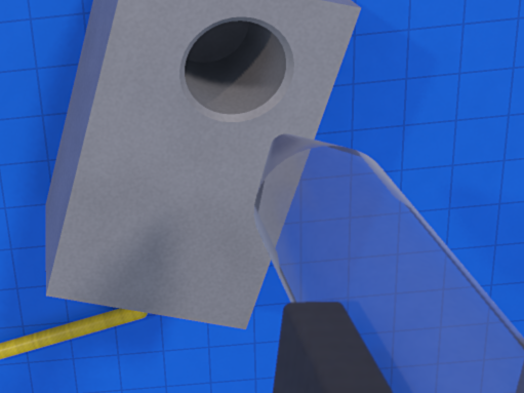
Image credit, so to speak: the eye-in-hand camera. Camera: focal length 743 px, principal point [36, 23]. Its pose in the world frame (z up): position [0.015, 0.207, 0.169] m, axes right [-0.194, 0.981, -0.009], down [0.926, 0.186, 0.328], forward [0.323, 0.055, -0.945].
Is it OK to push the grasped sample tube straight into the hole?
Yes. It's lined up and straight, so push it straight in.

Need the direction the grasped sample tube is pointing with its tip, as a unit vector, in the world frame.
[0.00, 0.00, -1.00]

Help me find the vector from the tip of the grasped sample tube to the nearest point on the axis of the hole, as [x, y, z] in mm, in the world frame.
[0.0, -0.1, 0.0]

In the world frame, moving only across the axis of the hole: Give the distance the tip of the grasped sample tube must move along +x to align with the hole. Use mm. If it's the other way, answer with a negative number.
0.0

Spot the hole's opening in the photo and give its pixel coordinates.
[236, 70]

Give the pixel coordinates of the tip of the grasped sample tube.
[285, 146]

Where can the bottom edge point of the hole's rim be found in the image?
[232, 116]

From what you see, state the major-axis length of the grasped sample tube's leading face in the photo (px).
30

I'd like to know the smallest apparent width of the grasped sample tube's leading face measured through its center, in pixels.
26

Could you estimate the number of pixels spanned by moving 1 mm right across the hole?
5.2

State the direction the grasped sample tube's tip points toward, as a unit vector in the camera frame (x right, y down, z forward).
[0.01, -0.33, 0.94]

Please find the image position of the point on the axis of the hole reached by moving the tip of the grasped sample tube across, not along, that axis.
[284, 146]

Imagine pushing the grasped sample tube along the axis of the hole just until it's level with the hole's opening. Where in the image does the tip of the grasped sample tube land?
[237, 70]

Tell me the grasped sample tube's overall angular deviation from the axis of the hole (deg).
0
